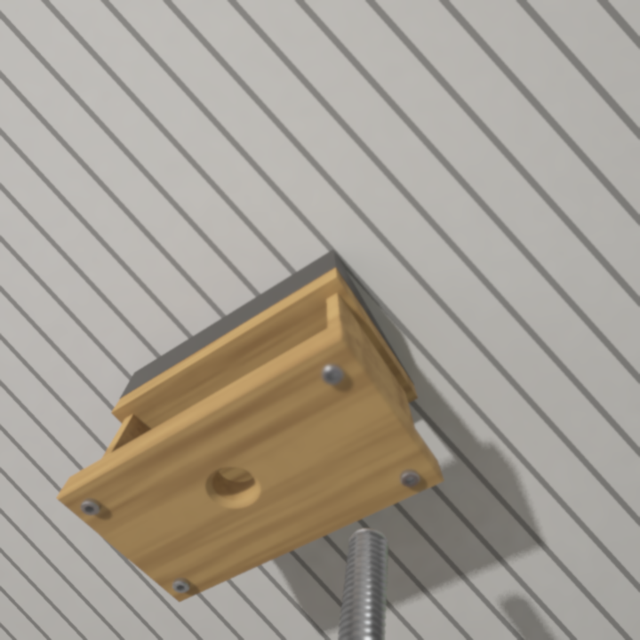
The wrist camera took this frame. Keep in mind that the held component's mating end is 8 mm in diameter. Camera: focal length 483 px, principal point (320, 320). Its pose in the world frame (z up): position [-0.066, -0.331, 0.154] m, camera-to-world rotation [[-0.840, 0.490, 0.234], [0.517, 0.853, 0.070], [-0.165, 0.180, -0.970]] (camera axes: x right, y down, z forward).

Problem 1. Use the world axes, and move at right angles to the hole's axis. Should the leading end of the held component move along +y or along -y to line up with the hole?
-y
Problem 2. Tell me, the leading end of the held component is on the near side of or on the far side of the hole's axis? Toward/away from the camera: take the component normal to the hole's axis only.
Far side
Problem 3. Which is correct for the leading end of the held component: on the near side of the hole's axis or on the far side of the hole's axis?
Far side
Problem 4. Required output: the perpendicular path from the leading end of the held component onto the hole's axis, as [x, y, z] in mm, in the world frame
[20.5, -19.5, 6.2]
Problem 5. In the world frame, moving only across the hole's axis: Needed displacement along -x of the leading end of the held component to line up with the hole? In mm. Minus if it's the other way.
-20
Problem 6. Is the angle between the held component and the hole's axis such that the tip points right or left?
Right
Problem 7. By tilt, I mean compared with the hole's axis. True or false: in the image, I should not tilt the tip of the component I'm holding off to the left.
False
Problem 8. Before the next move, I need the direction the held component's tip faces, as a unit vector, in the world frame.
[-0.13, -0.21, -0.97]
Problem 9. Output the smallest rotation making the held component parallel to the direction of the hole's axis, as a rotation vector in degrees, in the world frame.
[-5, -7, 2]
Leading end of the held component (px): (368, 541)
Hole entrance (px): (233, 488)
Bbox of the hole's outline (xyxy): [210, 471, 255, 504]
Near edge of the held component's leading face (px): (370, 527)
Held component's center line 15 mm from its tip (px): (363, 612)
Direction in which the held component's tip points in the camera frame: [0.15, -0.42, 0.89]
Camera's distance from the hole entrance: 11.0 cm
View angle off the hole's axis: 45°
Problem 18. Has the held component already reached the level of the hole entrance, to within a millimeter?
No
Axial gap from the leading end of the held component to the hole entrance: 8 mm
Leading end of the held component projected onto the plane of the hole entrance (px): (365, 509)
